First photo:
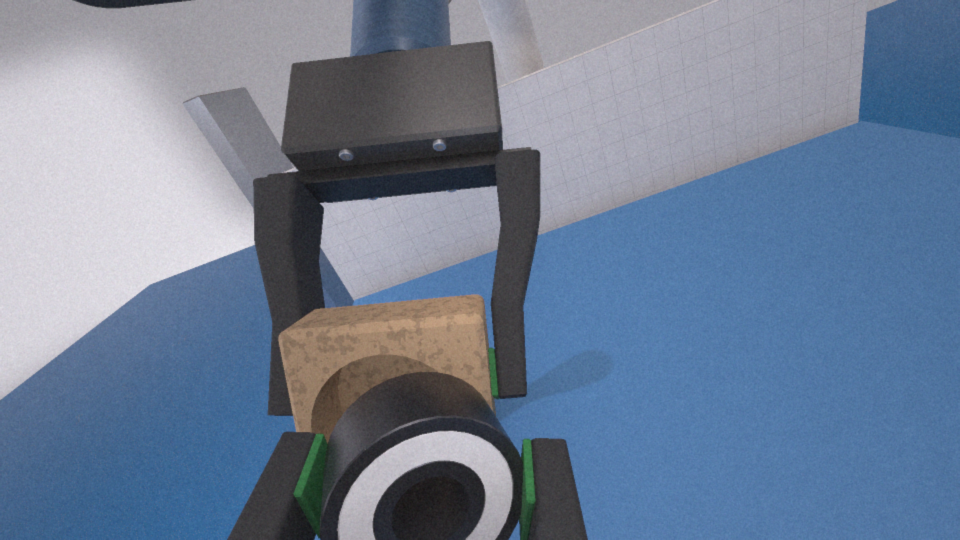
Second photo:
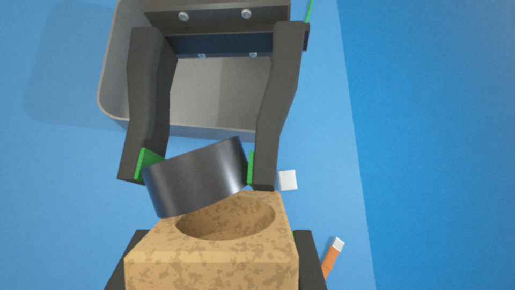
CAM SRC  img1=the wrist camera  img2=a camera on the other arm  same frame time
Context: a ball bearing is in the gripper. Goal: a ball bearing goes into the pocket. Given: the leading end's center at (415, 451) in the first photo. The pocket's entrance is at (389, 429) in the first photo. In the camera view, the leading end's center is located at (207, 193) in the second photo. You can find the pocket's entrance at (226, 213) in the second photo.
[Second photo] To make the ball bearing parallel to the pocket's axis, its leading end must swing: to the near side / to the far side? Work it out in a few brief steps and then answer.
If it were straight, the ball bearing would be seen about 71° from end-on
It's seen about 79° from end-on
Its rear end leans 79 - 71 = 8° to the far side, so its leading end points to the near side
Answer: Far side
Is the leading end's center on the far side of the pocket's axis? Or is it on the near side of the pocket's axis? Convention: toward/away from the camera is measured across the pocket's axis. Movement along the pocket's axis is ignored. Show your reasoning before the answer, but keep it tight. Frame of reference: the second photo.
The second photo: leading end at (207, 193), pocket at (226, 213)
The first photo: leading end at (415, 451), pocket at (389, 429)
Let g be the gap along the axis, d the offset away from the second photo's camera, and s the offset to the right in the second photo
s ≈ -8.2 mm
In the second photo it looks 8.9 mm out along the axis: 0.91 g + 0.41 d + 0.02 s = 8.9
In the first photo it looks 8.3 mm across the axis (right is positive): 0.63 d - 0.77 s = 8.3
Solving: g = 8.5 mm, d = 3.2 mm
Answer: Far side
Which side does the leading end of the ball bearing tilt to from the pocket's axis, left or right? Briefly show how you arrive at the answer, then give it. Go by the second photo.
Leading end at (207, 193)
20 mm back along its center line: (193, 152)
If it were straight, that would be at (207, 150)
The difference has a component of 14.4 px left
At about 2.3 px/mm, that's 14.4 / 2.3 = 6.3 mm
Its rear end leans asin(6.3 / 20) = 18° that way, so its leading end points right
Answer: Right
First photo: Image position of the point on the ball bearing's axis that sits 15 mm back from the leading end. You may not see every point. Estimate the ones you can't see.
(426, 493)
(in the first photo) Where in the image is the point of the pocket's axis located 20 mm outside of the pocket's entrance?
(368, 480)
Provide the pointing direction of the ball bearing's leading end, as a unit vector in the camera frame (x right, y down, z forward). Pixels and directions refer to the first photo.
[-0.32, -0.19, 0.93]
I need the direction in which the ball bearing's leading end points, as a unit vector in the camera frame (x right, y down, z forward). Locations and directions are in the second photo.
[0.32, 0.95, 0.04]
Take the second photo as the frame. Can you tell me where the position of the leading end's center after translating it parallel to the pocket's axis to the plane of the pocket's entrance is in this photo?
(208, 211)
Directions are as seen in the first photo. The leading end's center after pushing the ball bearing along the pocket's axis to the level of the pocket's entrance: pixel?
(421, 432)
